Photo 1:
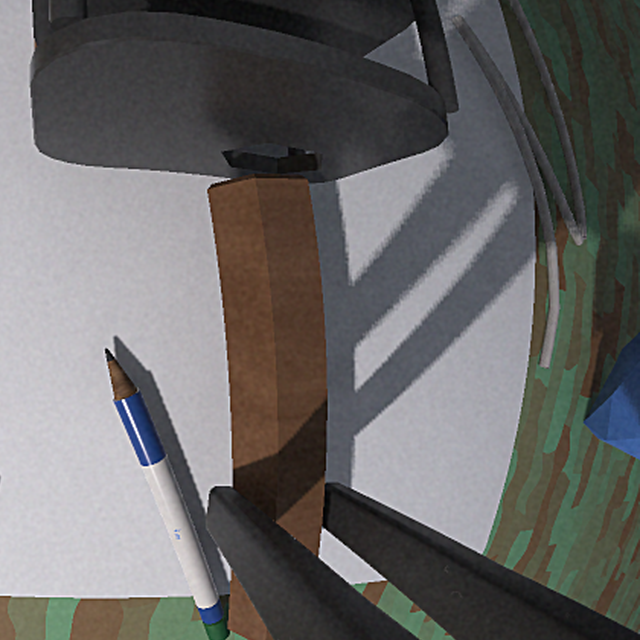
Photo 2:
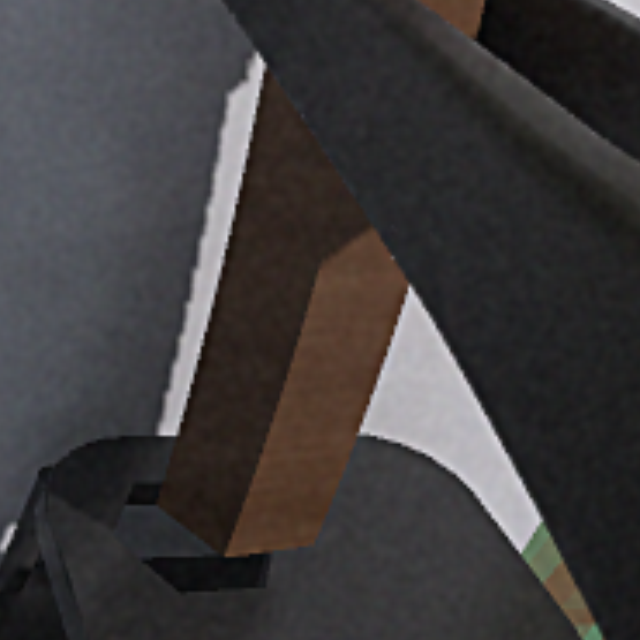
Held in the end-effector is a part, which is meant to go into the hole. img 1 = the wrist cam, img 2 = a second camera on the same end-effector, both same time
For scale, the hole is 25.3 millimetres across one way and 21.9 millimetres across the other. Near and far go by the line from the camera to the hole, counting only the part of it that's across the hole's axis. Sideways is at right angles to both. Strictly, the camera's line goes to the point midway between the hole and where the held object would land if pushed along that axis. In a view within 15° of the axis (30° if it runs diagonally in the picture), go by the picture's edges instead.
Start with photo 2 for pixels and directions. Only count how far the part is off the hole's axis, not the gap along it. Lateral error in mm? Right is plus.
3 mm
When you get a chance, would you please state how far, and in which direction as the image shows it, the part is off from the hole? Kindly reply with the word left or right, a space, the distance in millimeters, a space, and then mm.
right 3 mm
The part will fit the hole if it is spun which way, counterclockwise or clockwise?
counterclockwise
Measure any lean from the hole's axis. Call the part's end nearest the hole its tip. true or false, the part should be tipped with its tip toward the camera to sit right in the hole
true
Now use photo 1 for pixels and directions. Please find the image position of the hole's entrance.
(273, 160)
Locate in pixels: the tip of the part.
(258, 183)
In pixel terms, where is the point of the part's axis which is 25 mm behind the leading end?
(273, 296)
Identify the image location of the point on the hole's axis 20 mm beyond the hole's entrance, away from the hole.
(275, 247)
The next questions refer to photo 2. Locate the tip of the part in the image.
(241, 502)
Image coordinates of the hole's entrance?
(197, 534)
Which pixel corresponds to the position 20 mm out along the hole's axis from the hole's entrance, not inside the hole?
(252, 424)
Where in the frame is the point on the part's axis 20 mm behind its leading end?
(280, 389)
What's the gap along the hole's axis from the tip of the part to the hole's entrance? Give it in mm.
6 mm
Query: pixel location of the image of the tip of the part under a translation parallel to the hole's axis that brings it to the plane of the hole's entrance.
(224, 534)
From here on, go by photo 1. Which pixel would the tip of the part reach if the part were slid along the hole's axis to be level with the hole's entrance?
(257, 157)
